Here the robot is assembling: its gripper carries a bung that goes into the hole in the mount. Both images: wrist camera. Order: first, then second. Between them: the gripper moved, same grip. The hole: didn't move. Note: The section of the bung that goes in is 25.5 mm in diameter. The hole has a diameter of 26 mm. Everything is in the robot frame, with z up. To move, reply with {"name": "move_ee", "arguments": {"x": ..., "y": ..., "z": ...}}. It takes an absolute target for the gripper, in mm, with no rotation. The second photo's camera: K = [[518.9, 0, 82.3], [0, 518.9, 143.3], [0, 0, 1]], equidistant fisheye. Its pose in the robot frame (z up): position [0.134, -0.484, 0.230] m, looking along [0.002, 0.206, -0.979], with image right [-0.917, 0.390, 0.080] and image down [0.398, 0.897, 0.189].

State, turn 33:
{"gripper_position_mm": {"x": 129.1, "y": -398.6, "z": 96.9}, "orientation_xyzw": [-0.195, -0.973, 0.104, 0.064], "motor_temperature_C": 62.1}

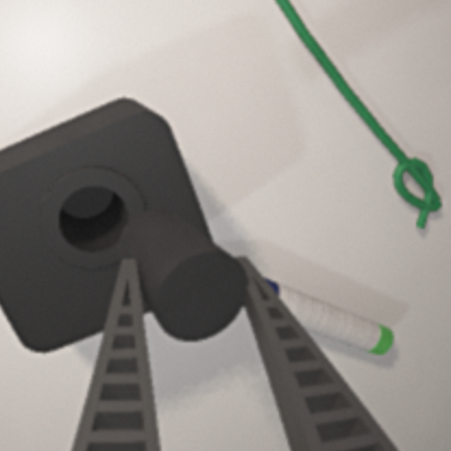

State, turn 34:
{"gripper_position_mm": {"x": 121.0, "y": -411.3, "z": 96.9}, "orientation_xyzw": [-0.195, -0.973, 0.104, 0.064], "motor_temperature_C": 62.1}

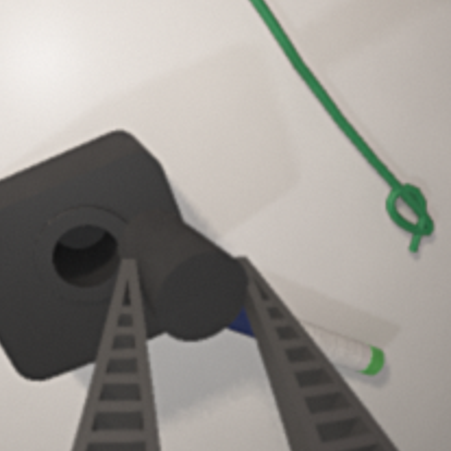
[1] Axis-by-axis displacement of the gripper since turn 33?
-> {"x": -8.1, "y": -12.7, "z": 0.0}
